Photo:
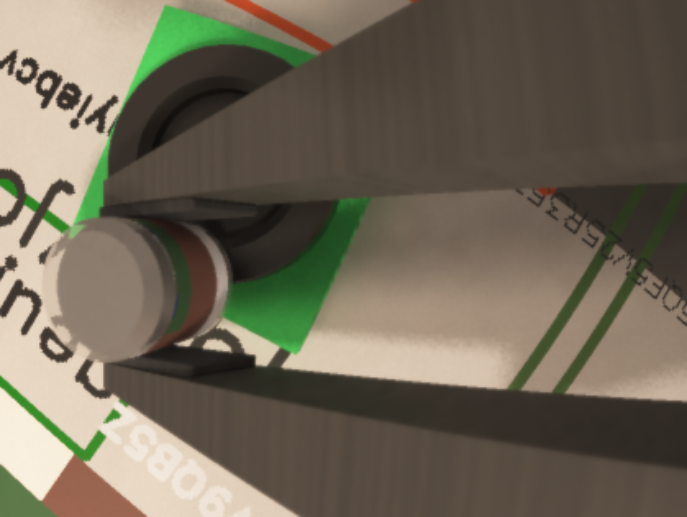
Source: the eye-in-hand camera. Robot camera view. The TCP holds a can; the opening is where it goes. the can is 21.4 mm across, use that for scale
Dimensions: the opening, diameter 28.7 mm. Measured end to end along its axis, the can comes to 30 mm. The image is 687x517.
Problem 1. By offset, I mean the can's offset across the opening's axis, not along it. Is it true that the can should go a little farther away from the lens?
No
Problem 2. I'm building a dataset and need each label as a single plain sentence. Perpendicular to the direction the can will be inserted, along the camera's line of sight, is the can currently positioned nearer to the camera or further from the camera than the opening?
It is positioned further from the camera.
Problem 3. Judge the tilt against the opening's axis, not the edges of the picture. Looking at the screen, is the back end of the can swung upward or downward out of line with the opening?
downward
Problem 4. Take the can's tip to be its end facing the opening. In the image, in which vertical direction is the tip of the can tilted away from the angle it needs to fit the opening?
Up
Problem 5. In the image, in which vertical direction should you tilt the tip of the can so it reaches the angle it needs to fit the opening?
Down
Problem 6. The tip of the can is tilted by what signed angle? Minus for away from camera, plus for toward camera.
+7°
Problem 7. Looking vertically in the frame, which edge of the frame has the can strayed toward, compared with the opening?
The bottom edge
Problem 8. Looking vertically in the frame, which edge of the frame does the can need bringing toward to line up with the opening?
The top edge
